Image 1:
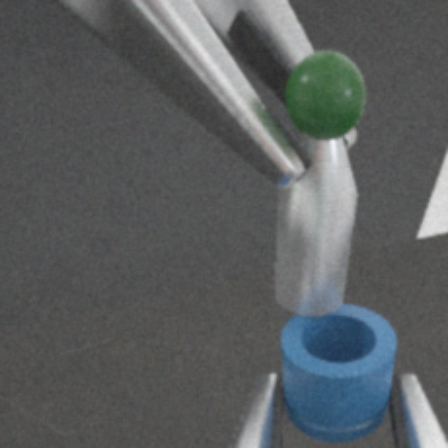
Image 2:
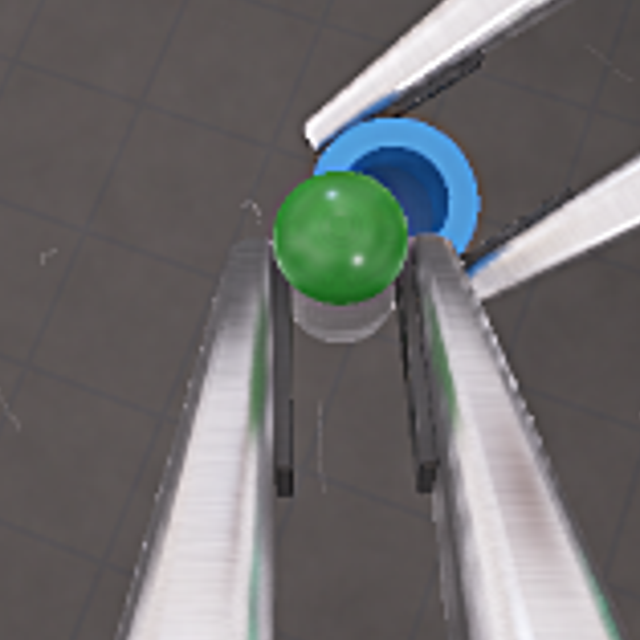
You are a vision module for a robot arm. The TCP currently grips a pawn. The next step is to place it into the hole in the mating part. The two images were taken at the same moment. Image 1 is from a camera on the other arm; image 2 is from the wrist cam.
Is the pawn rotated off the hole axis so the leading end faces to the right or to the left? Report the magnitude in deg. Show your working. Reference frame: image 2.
Leading end at [340, 288]
50 mm back along its center line: [340, 232]
If it were straight, that would be at [373, 251]
The difference has a component of 32.2 px to the left
At about 8.86 px/mm, that's 32.2 / 8.86 = 3.6 mm
Its rear end leans asin(3.6 / 50) = 4° that way, so its leading end points to the right
=> right, 4°

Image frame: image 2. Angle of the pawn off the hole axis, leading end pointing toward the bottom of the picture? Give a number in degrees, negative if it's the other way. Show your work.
Leading end at [340, 288]
50 mm back along its center line: [340, 232]
If it were straight, that would be at [373, 251]
The difference has a component of 19.0 px toward the top of the picture
At about 8.83 px/mm, that's 19.0 / 8.83 = 2.2 mm
Its rear end leans asin(2.2 / 50) = 3° that way, so its leading end points toward the bottom of the picture
=> +3

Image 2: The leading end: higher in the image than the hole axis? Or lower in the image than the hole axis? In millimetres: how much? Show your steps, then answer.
Leading end at [340, 288], hole at [394, 201]
Gap along the axis ≈ 0.8 mm
Pushed straight in, it lands at [339, 288]
Its miss has a component of 88.0 px toward the bottom of the picture
Scale that way ≈ 6.22 px/mm
Offset = 88.0 / 6.22 = 14.1 mm
=> lower, 14.1 mm
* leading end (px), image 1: [309, 298]
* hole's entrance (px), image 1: [338, 337]
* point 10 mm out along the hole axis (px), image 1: [340, 303]
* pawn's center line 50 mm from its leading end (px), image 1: [327, 77]
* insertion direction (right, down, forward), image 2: [-0.05, 0.09, 0.99]
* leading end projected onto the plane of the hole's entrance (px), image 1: [309, 300]
